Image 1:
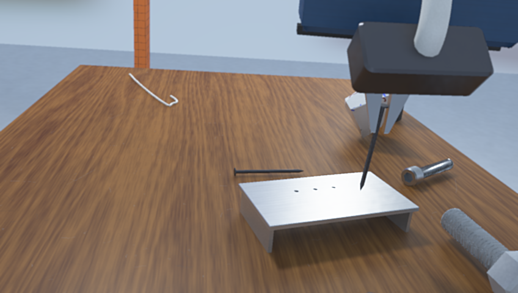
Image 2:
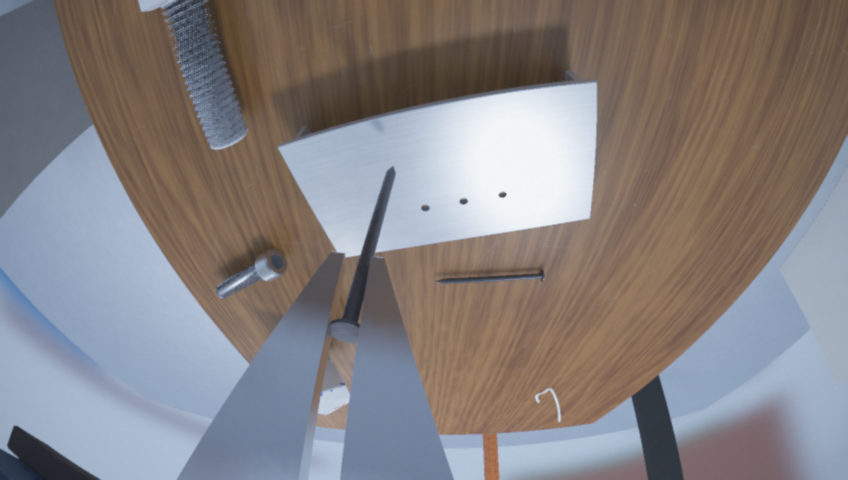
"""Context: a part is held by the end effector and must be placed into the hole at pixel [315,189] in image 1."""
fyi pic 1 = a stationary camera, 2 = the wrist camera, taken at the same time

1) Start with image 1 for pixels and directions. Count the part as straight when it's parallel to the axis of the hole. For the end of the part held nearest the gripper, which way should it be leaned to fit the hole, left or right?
left
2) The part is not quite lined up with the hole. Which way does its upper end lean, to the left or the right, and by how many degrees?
To the right, 4°
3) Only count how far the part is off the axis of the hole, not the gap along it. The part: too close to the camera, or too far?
Too close
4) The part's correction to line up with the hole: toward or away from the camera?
Away
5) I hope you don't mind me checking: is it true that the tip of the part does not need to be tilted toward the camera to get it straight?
No
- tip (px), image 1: [360, 190]
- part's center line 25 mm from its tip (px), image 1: [367, 161]
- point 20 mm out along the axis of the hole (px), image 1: [318, 166]
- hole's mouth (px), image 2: [463, 201]
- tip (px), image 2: [393, 166]
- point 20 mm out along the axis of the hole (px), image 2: [467, 233]
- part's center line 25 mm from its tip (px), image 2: [381, 206]
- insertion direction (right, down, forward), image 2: [0.02, -0.71, 0.70]
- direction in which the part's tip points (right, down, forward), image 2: [0.07, -0.66, 0.75]
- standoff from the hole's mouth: 11.8 mm
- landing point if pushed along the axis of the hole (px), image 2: [395, 149]
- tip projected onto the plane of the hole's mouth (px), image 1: [358, 204]
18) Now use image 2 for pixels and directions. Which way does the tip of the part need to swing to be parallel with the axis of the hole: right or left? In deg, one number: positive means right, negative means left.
-3
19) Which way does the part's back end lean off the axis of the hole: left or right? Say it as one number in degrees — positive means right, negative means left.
-3
